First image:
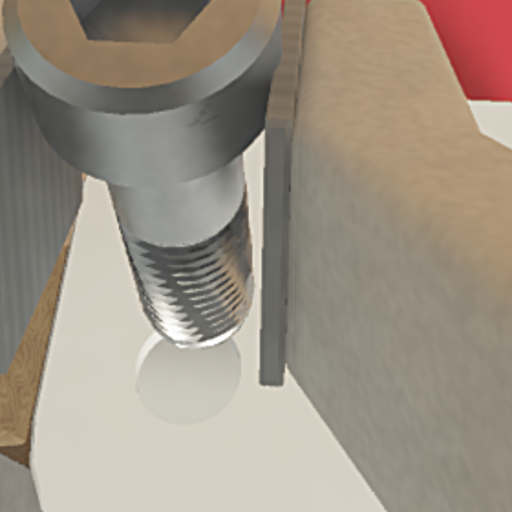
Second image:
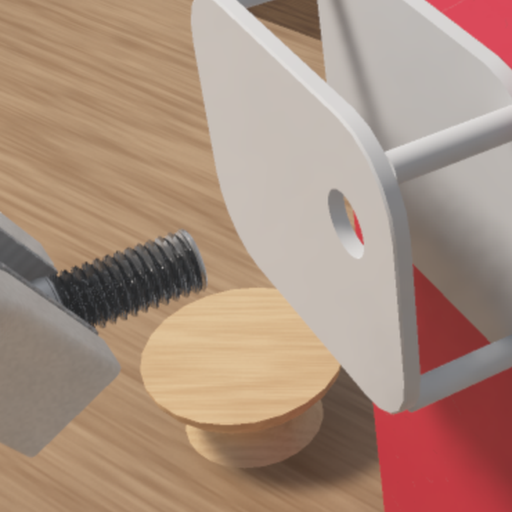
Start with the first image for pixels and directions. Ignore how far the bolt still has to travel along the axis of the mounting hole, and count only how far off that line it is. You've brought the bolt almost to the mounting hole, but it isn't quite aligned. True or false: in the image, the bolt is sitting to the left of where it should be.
False

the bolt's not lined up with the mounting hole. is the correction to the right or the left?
to the left

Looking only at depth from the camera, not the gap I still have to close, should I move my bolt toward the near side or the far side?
Toward the far side.

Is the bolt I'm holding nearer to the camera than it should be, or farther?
It's nearer than it should be.
